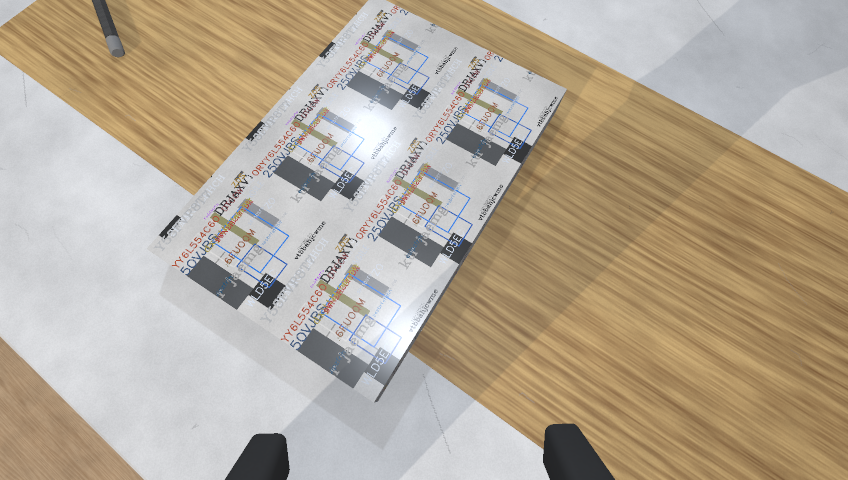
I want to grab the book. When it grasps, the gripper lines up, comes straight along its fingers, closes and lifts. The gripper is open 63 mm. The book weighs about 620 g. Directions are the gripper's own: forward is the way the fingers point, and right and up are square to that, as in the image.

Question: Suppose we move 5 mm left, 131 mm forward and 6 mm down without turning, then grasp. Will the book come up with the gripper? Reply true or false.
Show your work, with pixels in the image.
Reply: Open fingertips: (347, 284) and (462, 281)
Their height above the table: 18 mm
Way in: a finger hits the book at (340, 302).
Answer: false
